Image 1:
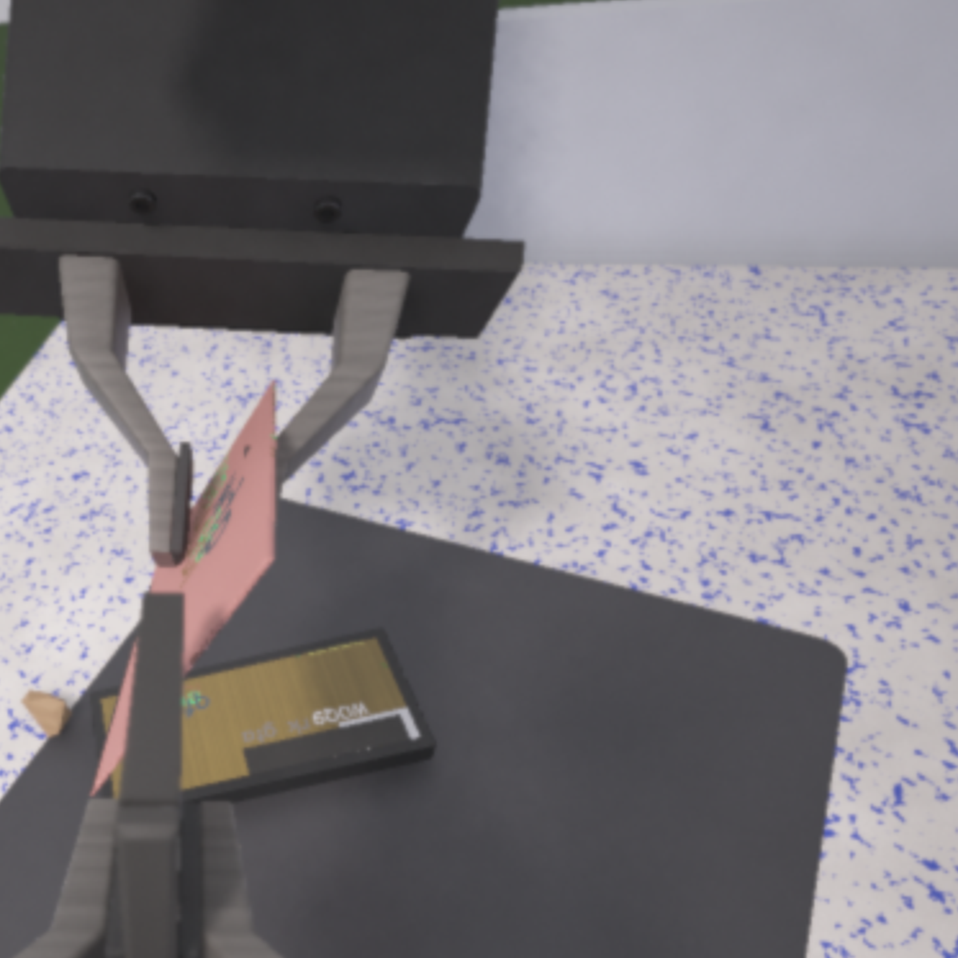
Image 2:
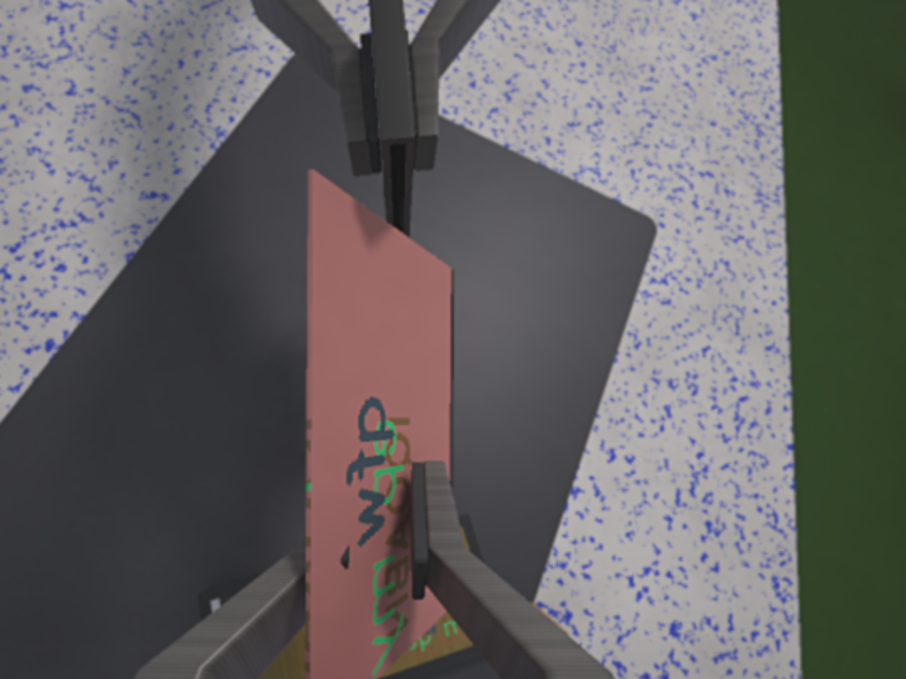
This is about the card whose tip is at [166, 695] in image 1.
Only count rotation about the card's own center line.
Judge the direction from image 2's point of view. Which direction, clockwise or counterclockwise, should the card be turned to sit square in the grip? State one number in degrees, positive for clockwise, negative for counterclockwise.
30
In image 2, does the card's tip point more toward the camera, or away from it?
away
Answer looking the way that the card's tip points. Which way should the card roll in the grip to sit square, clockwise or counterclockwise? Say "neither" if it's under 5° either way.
clockwise
